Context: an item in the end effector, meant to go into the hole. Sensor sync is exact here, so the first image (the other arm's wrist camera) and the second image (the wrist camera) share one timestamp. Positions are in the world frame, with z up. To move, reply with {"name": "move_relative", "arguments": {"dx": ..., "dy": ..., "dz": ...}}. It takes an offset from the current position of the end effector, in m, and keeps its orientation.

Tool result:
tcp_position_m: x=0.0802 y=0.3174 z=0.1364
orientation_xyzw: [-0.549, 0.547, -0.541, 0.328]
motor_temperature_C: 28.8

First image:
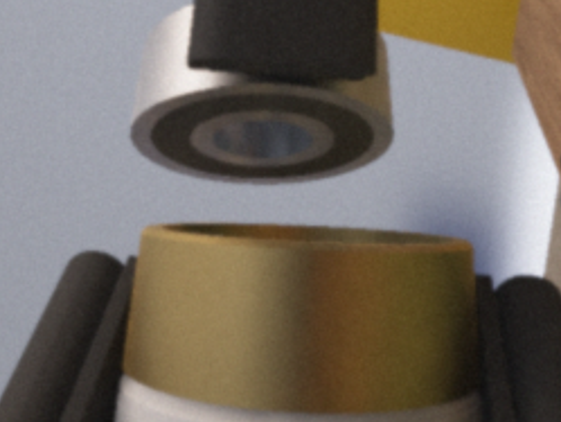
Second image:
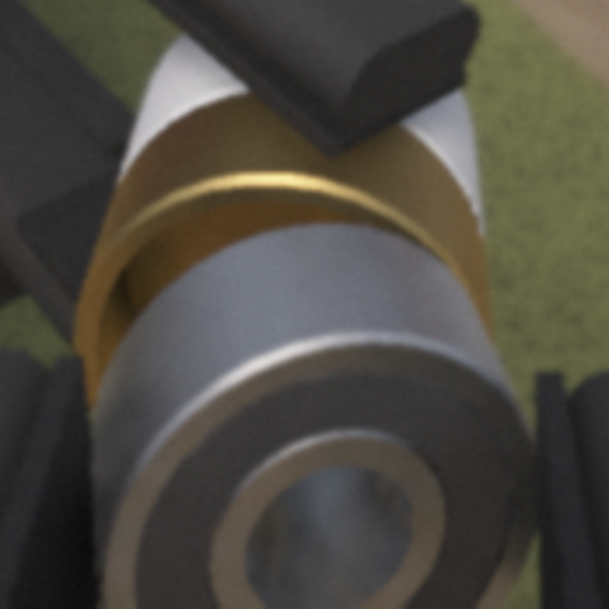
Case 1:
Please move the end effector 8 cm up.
{"name": "move_relative", "arguments": {"dx": 0.0000, "dy": 0.0000, "dz": 0.0800}}
